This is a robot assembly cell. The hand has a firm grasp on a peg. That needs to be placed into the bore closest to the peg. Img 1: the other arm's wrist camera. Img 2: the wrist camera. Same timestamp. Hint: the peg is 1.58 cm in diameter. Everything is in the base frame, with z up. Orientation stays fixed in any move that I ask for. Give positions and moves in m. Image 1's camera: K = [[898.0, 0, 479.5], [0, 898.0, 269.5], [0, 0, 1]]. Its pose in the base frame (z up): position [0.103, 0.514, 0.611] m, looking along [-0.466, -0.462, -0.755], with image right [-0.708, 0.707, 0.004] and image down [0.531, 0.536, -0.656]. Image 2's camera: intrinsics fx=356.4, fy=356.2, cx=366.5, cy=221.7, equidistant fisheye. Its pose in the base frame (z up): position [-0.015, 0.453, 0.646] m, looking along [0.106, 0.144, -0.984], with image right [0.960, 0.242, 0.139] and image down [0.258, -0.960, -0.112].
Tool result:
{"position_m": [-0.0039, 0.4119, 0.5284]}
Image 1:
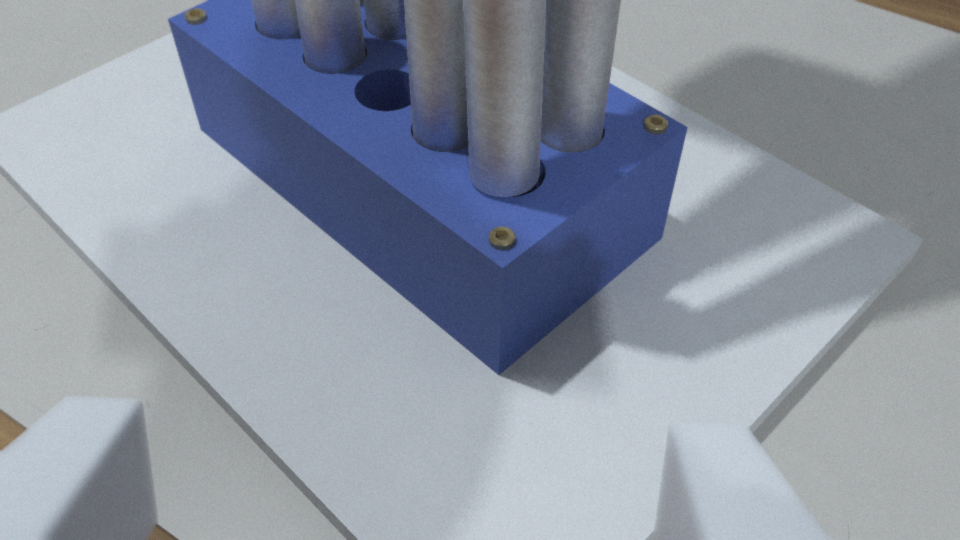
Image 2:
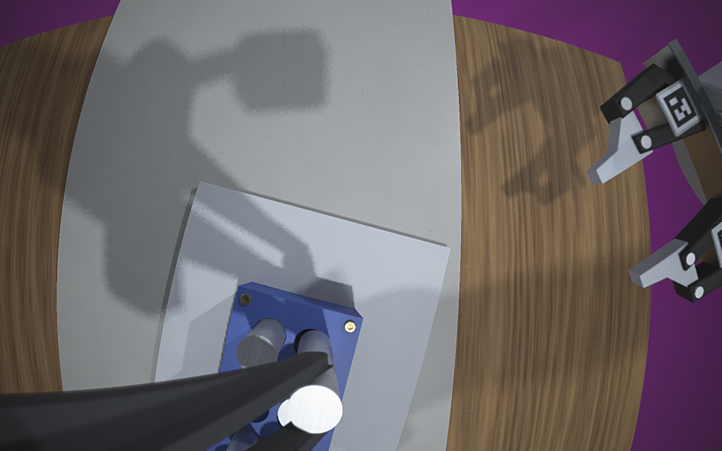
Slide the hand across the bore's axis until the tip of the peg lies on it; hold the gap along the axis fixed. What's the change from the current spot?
[-0.0021, -0.0005, 0.0000]
